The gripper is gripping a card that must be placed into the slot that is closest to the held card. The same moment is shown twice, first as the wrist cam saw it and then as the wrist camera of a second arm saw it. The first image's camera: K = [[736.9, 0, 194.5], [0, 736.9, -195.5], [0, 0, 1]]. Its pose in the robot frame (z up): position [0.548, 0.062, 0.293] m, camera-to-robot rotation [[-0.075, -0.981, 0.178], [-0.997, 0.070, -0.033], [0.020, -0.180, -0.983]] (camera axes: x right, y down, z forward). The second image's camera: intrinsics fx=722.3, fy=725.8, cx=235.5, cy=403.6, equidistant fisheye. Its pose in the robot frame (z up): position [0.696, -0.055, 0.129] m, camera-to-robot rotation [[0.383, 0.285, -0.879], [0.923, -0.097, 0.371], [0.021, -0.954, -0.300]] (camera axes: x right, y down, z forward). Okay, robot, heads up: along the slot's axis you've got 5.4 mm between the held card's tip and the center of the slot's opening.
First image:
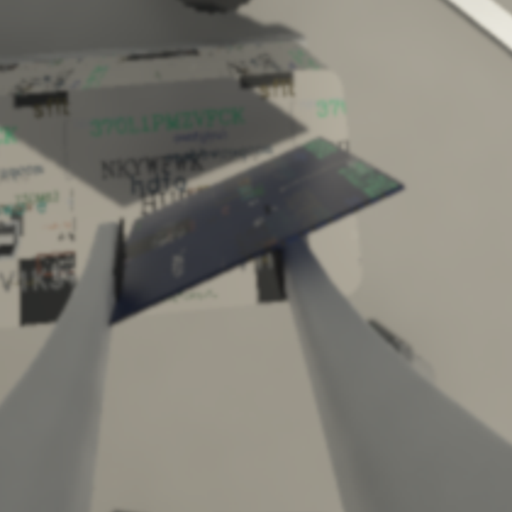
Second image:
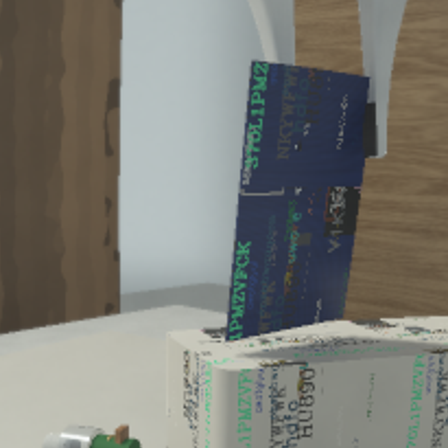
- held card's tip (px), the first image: (229, 178)
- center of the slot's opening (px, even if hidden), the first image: (230, 220)
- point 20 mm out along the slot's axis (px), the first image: (235, 250)
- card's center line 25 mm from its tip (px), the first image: (234, 194)
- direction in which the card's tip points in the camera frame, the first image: [0.00, 0.33, 0.94]
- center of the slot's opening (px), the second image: (273, 337)
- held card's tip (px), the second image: (288, 329)
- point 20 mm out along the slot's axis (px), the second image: (275, 281)
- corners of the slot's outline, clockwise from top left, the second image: (203, 341), (336, 333), (338, 333), (204, 342)
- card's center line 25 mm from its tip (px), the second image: (297, 257)
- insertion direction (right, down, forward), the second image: [-0.02, 0.95, 0.30]
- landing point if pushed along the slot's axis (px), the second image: (287, 344)
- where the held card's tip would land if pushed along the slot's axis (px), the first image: (228, 172)

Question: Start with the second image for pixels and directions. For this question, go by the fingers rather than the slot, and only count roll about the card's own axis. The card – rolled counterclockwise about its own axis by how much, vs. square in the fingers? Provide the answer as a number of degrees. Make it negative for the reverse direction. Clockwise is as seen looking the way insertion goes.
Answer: +17

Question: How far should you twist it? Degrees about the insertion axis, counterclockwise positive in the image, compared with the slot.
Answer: -18

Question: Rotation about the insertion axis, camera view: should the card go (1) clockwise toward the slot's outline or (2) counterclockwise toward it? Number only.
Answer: 1

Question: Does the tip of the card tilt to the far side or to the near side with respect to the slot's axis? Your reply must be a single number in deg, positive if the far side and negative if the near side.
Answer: +8

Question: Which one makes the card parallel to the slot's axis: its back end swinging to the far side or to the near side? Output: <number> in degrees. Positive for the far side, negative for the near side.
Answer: +8

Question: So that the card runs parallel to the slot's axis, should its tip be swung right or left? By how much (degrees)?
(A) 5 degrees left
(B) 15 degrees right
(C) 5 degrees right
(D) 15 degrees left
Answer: C

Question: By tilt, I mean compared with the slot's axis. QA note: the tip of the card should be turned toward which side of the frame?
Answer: Right

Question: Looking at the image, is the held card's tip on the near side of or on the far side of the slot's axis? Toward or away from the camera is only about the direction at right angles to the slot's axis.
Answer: near side

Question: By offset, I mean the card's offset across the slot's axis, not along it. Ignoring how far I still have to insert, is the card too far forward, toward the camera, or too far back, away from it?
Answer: It's too far forward.

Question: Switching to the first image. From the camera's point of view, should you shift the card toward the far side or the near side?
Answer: The far side

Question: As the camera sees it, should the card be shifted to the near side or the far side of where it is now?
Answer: the far side

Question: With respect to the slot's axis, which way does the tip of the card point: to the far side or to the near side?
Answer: far side
